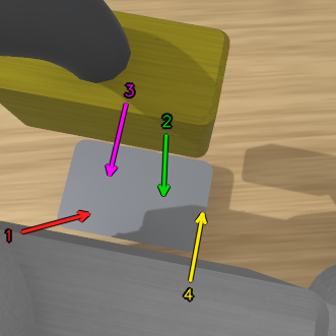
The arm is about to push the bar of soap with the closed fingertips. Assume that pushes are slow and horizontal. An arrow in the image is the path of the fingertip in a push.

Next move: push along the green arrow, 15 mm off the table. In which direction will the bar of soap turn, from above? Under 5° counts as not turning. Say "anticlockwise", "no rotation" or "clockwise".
clockwise
